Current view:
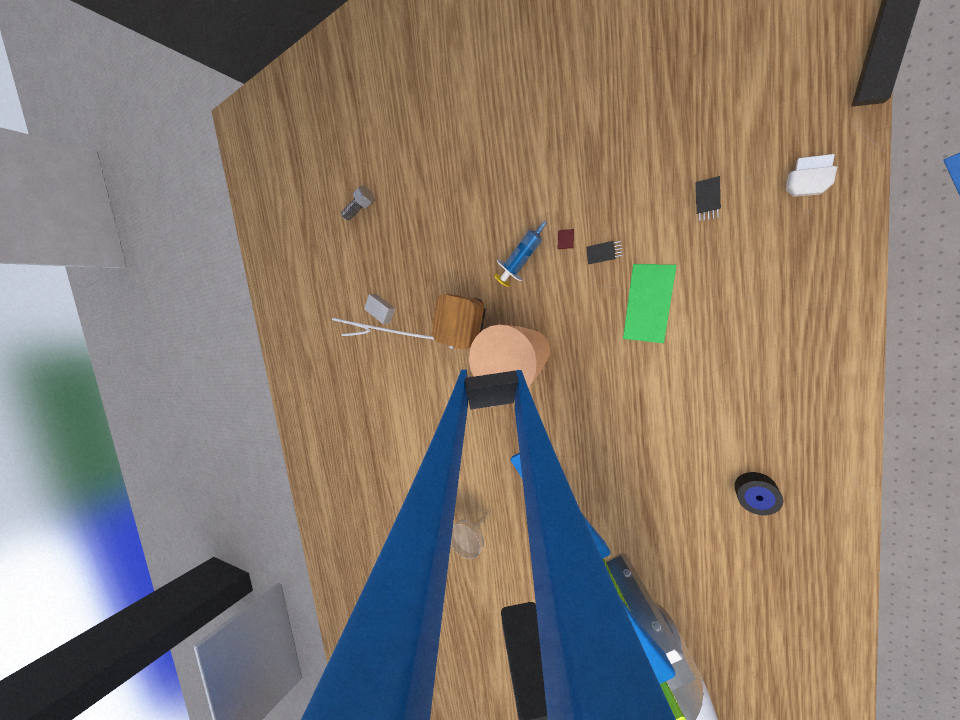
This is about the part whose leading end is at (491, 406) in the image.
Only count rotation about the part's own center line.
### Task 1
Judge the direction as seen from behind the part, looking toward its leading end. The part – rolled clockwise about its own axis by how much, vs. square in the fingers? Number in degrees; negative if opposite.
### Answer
-9.5
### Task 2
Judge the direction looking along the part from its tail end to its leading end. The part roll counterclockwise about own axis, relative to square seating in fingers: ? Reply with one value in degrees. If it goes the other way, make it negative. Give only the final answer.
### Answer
+9.5
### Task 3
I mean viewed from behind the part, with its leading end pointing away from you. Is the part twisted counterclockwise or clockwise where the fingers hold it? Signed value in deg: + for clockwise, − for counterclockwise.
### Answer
-9.5
